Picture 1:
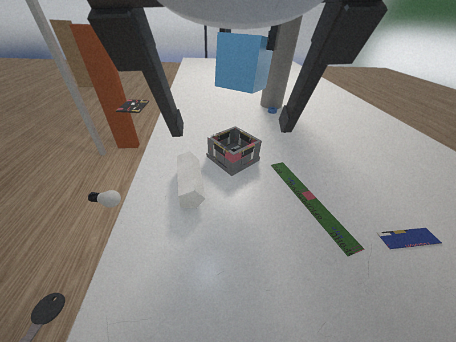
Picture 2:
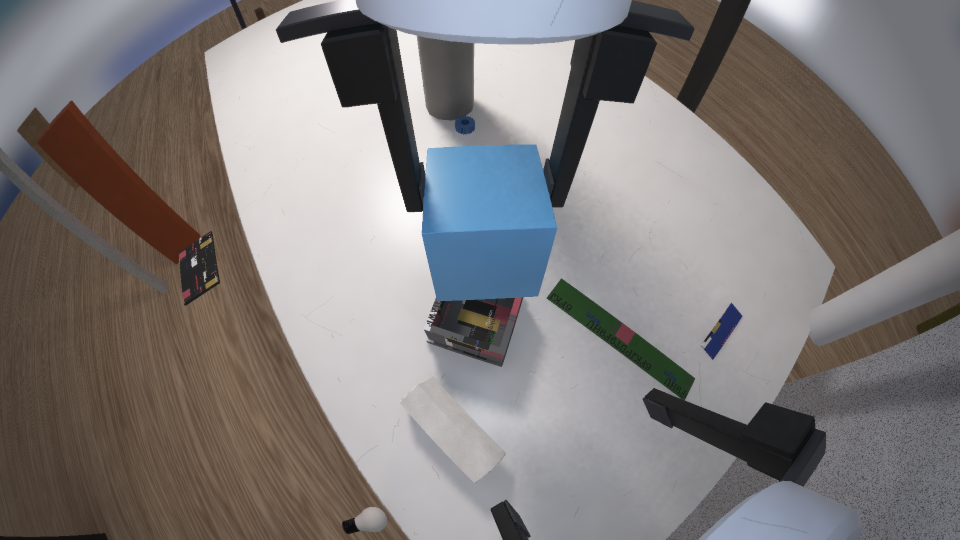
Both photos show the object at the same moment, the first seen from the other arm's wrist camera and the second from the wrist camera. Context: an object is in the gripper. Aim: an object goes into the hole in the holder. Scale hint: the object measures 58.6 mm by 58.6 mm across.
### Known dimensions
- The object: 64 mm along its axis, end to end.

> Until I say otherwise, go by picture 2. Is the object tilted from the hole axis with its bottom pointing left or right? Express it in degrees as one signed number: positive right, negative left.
+1

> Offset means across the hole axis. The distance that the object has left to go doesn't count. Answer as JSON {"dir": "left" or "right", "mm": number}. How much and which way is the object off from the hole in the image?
{"dir": "right", "mm": 4.8}

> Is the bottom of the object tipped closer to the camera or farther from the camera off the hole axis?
closer

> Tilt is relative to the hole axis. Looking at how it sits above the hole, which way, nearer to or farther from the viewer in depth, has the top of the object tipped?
Away from the viewer

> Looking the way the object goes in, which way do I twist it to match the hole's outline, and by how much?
Clockwise, 21°

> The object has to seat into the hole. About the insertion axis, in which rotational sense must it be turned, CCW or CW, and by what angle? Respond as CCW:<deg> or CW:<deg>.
CW:21
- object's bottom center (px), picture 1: (241, 87)
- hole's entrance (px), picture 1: (234, 138)
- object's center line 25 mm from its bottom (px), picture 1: (243, 68)
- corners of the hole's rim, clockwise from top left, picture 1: (211, 137), (235, 127), (257, 140), (233, 152)
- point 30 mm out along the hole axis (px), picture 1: (235, 123)
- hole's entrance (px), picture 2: (476, 304)
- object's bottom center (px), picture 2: (484, 257)
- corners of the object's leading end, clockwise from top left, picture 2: (438, 222), (525, 219), (538, 296), (437, 301)
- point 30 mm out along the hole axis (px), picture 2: (476, 291)
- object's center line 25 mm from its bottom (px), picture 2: (485, 232)
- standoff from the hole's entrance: 91.7 mm
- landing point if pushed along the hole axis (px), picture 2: (482, 305)
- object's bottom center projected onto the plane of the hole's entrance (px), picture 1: (236, 139)

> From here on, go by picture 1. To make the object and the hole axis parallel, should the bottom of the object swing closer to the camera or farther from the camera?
farther
